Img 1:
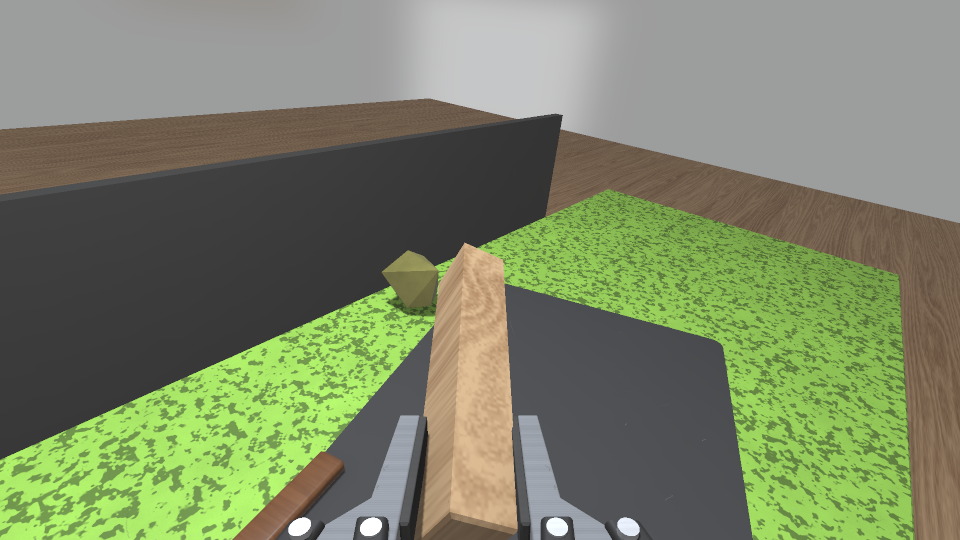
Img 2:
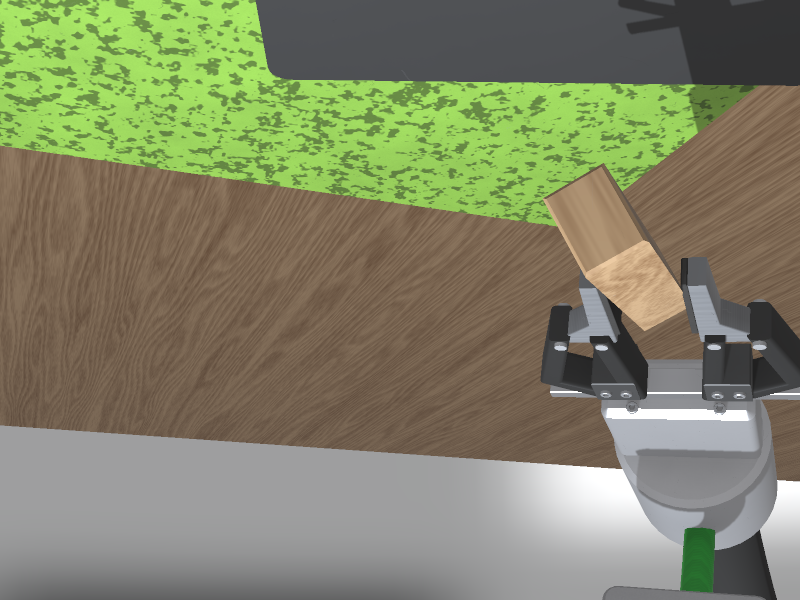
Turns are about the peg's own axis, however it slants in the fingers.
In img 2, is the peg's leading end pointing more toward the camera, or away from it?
toward
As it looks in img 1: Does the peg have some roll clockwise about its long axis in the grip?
yes
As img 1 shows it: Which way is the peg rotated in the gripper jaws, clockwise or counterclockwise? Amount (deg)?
28° clockwise
